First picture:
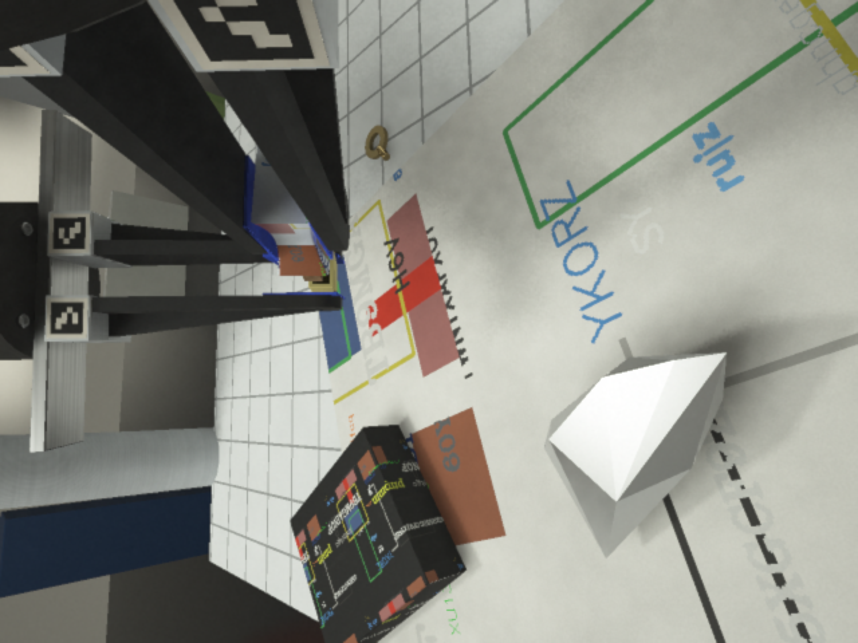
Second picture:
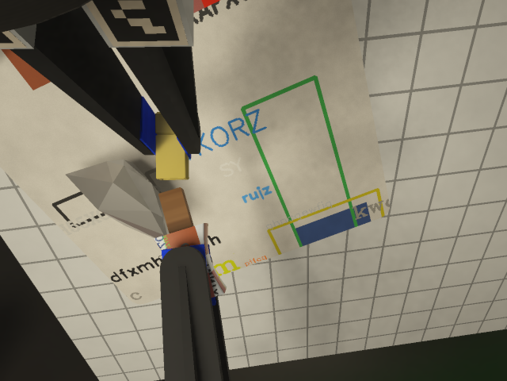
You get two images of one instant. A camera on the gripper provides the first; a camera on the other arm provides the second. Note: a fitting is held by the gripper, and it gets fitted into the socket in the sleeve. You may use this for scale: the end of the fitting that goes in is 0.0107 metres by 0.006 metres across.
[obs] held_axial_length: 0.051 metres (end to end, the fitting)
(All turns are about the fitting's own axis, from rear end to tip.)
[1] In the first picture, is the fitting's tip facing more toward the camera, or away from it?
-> Away
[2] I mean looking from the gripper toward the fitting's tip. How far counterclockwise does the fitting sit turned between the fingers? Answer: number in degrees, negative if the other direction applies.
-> 0
